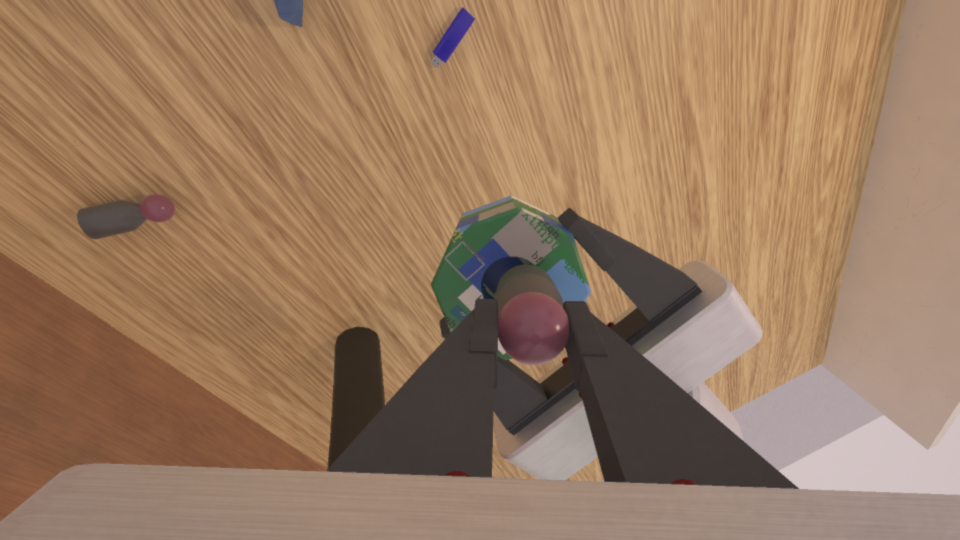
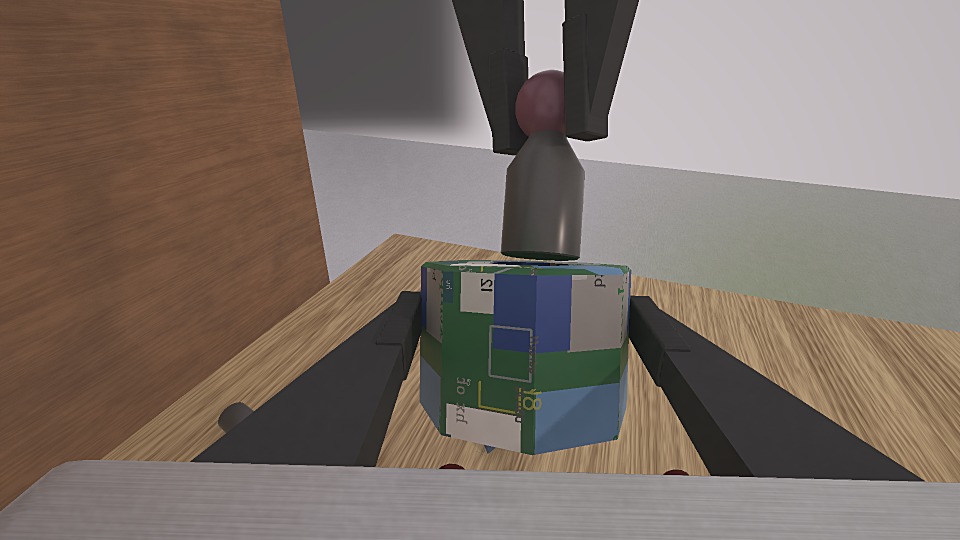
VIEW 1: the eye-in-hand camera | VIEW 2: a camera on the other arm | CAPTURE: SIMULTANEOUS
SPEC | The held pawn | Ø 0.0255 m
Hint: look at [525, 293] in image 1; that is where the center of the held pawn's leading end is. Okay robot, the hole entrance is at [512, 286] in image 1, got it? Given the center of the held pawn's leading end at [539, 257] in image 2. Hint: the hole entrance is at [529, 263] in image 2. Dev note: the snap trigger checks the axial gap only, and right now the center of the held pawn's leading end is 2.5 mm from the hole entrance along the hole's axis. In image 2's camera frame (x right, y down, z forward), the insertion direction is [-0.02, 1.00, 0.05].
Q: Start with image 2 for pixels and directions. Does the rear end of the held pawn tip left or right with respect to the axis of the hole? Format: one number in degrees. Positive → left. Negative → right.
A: -3
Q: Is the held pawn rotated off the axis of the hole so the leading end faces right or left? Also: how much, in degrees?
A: 3° left
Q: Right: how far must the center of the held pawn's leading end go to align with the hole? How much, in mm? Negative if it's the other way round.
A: -3.3
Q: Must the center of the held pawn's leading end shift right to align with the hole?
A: No
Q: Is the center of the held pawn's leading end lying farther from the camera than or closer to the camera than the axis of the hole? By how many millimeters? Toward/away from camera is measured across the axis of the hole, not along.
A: 5.3 mm closer
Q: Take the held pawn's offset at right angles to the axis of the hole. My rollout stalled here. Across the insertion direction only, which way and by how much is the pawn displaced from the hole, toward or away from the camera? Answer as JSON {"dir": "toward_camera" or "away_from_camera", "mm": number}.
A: {"dir": "toward_camera", "mm": 5.3}
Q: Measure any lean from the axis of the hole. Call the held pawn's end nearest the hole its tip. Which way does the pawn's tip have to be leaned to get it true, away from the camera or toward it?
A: Away
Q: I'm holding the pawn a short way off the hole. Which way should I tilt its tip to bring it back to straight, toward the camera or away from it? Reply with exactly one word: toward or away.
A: away
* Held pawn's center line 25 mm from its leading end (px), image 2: [544, 181]
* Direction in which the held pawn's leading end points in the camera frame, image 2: [-0.07, 1.00, -0.06]
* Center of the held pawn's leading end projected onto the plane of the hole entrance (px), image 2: [539, 264]
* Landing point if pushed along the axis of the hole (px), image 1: [525, 291]
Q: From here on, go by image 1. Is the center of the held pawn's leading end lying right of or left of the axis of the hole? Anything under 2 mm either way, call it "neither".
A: Right
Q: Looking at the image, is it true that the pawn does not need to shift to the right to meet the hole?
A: Yes
